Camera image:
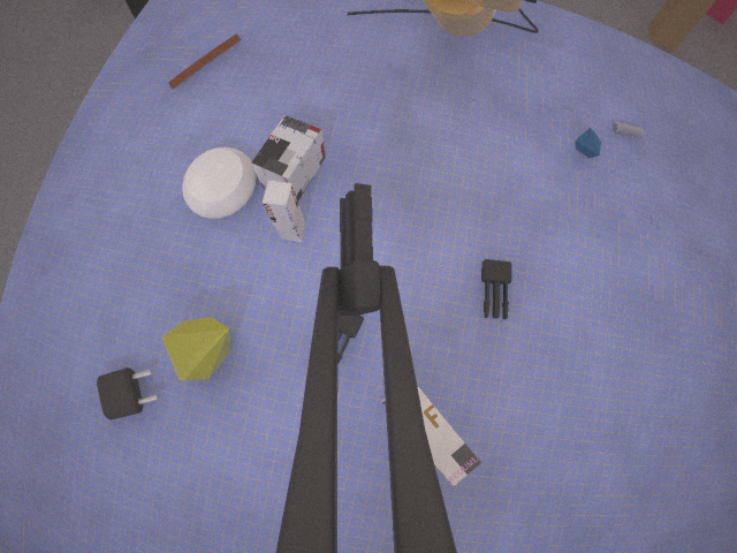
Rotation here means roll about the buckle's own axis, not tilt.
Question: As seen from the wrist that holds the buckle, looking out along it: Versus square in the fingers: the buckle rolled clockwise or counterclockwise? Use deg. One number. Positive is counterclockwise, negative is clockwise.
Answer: -22
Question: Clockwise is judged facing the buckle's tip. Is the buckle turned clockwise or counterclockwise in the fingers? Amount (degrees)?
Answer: counterclockwise, 22°
